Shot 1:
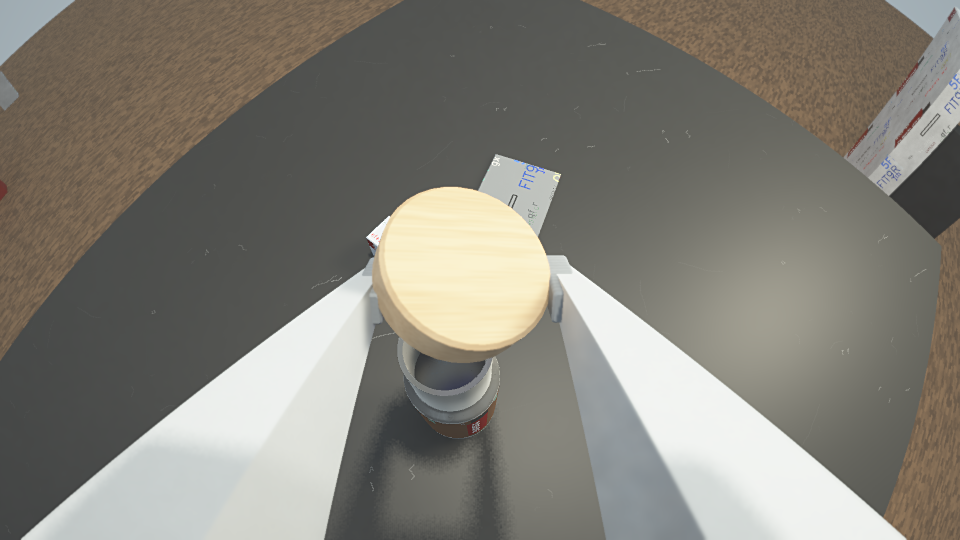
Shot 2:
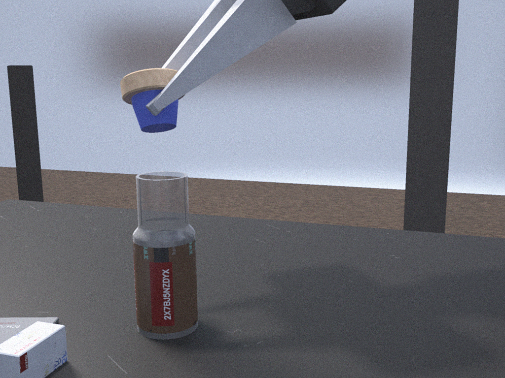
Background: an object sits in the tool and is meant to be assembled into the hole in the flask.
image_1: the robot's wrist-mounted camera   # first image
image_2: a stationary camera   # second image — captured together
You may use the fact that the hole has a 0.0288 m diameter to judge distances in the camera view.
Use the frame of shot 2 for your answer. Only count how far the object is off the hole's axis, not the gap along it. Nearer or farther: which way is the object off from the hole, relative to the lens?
Nearer

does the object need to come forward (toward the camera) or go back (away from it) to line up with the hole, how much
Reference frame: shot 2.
back, 1.6 mm

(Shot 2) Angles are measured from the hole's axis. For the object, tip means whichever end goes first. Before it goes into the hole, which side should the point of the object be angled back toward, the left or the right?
It should be angled back toward the left.

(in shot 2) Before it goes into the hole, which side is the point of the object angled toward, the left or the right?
It's angled toward the right.

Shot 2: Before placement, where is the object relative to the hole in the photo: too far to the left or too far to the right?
It's too far to the left.

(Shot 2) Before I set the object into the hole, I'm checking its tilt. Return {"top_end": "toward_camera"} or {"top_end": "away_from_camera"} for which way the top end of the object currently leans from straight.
{"top_end": "away_from_camera"}

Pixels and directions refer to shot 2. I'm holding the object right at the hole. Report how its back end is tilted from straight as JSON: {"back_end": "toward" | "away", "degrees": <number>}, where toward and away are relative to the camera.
{"back_end": "away", "degrees": 20}
